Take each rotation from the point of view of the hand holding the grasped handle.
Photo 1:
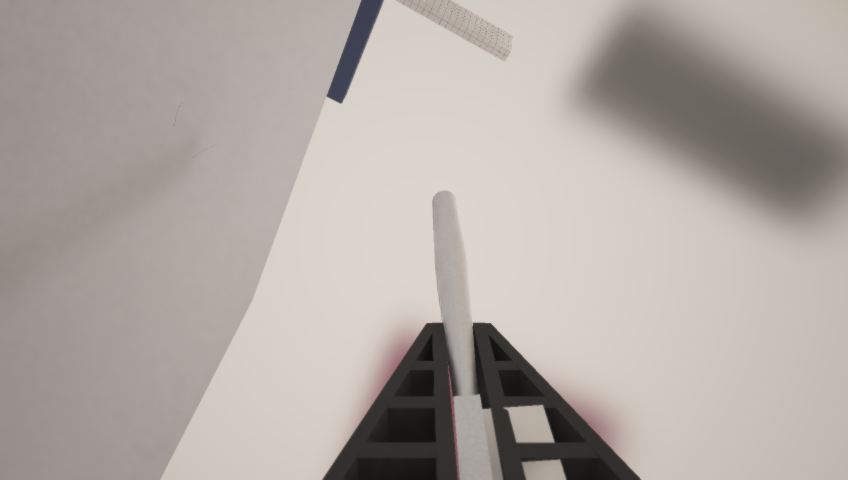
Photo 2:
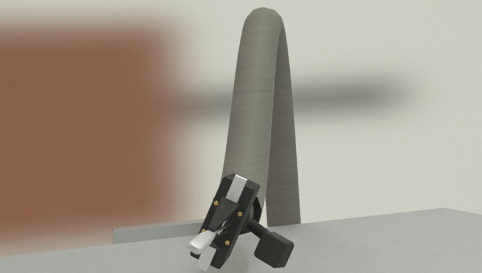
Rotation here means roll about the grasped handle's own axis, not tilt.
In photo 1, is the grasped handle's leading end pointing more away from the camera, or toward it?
Away

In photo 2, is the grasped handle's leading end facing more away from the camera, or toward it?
Toward

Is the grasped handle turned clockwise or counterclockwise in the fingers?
Counterclockwise
